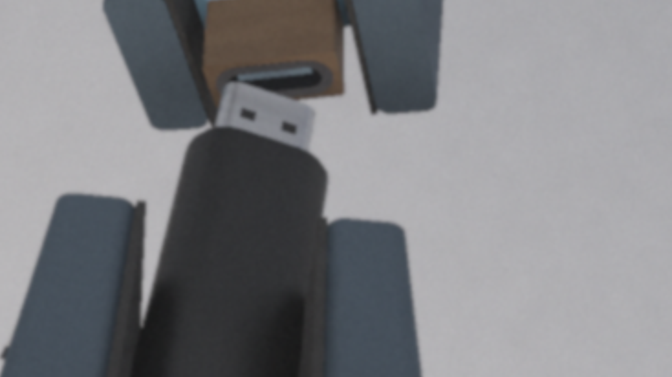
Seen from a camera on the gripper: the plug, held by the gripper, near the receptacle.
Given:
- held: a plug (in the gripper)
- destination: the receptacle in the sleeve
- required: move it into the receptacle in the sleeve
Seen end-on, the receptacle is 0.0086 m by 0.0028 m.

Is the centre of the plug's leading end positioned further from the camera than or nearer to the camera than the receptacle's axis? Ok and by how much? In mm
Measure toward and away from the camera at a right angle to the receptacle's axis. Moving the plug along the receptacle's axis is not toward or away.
nearer, 2.7 mm
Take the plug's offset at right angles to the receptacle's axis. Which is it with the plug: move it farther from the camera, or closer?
Move it farther from the camera, 2.7 mm.
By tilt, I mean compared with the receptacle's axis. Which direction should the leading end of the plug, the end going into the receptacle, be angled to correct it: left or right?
left
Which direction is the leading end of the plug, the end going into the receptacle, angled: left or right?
right
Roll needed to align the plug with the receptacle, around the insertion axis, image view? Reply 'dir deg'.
ccw 28.8
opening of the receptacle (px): [274, 80]
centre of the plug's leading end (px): [270, 100]
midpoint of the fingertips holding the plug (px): [224, 295]
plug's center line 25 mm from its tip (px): [218, 353]
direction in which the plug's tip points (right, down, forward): [0.13, -0.72, 0.68]
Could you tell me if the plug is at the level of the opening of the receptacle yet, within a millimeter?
no
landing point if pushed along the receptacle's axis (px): [271, 61]
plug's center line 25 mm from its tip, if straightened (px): [262, 361]
